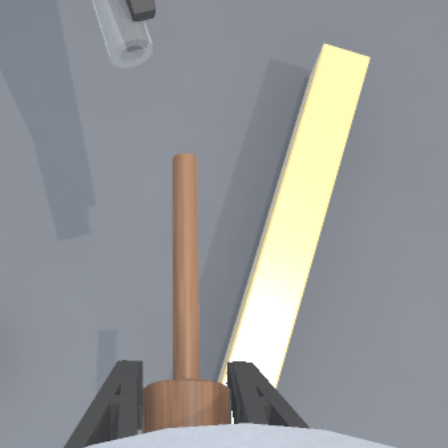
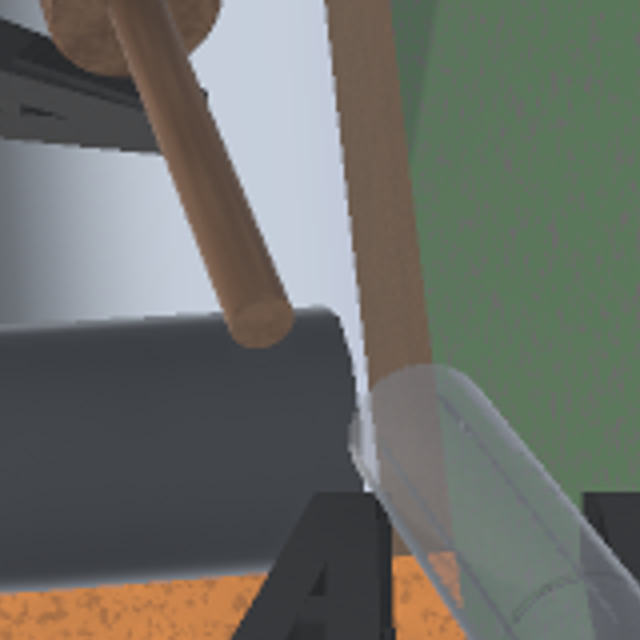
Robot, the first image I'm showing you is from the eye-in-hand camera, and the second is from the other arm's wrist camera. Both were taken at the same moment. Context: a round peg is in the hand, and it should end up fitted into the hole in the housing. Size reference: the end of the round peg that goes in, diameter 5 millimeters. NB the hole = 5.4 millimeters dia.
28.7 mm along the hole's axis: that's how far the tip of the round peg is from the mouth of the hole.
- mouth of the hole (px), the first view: x=131, y=54
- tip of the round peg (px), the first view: x=184, y=159
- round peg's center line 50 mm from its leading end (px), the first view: x=186, y=406
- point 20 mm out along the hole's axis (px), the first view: x=157, y=134
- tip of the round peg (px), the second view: x=261, y=321
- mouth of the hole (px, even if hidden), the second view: x=420, y=431
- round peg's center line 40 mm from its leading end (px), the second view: x=151, y=43
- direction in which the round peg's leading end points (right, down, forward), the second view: [0.26, 0.60, -0.75]
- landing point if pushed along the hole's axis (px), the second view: x=365, y=481
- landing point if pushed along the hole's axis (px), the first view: x=146, y=40
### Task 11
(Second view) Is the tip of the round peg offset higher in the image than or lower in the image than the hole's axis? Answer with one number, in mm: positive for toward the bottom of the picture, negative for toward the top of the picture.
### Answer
3
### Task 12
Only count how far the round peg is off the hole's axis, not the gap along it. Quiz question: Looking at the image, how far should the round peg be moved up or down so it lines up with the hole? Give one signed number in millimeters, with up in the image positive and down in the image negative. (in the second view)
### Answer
+3 mm
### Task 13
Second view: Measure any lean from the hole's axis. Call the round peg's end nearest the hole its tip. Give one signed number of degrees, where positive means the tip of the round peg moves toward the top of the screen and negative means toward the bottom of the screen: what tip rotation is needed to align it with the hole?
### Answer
16
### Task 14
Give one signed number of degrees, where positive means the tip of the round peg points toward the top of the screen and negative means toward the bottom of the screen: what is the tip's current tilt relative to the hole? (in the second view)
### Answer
-16
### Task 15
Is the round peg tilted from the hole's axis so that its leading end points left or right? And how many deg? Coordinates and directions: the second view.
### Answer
right, 1°
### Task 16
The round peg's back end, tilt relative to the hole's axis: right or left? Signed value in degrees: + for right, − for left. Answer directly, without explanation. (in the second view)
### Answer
-1
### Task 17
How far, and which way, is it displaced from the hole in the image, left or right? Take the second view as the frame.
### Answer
4 mm left
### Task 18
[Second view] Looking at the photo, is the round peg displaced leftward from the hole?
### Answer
Yes
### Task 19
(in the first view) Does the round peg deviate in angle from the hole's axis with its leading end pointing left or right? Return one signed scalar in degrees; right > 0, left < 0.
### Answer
16
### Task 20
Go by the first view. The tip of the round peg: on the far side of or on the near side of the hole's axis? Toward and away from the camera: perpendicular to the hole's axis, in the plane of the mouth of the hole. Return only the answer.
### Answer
near side
